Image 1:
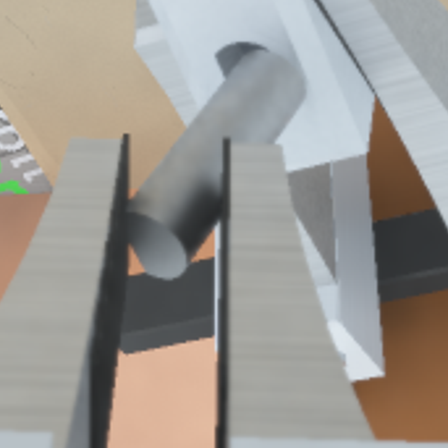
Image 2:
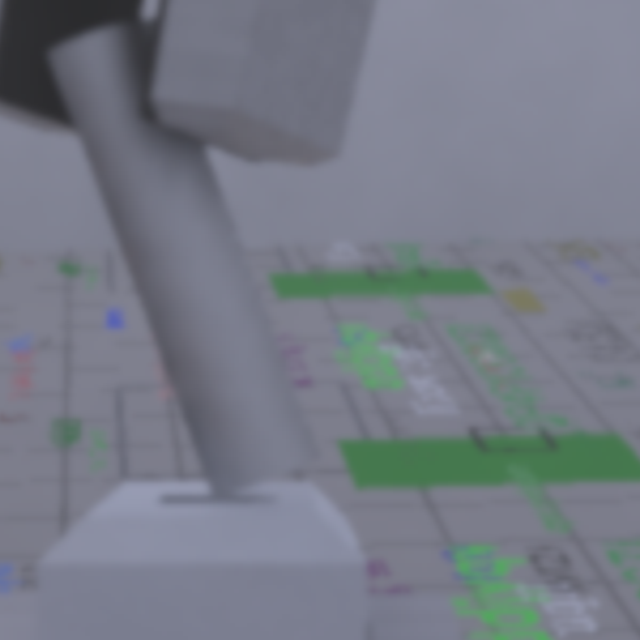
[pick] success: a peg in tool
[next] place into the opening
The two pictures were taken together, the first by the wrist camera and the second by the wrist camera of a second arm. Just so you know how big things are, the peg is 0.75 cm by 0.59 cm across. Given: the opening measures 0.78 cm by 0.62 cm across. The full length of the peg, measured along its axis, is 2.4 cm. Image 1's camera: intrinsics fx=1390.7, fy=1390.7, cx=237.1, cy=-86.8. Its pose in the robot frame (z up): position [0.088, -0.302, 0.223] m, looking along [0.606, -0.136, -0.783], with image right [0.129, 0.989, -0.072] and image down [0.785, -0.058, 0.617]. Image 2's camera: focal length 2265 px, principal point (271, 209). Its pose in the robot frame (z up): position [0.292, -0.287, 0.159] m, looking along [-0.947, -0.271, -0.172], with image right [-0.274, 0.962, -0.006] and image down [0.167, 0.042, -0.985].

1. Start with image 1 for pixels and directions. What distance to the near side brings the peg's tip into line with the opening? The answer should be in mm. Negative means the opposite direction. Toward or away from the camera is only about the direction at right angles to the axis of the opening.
-0.8
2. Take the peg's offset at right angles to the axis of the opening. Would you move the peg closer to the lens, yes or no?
No
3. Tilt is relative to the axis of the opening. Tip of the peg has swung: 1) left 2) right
2
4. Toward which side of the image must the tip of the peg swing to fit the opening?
Left
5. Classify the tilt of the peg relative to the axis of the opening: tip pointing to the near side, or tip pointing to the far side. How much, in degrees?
near side, 13 degrees
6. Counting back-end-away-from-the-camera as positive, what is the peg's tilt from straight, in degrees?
13 degrees
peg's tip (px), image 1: (271, 81)
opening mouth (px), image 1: (246, 75)
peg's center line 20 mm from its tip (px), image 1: (171, 215)
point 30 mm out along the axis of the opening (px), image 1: (190, 272)
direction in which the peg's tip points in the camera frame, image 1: [0.46, -0.51, 0.73]
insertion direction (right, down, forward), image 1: [0.16, -0.42, 0.89]
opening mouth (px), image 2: (203, 498)
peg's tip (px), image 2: (252, 481)
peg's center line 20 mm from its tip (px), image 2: (116, 114)
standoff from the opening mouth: 0.9 mm
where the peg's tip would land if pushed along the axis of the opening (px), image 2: (252, 499)
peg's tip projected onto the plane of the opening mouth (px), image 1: (273, 76)
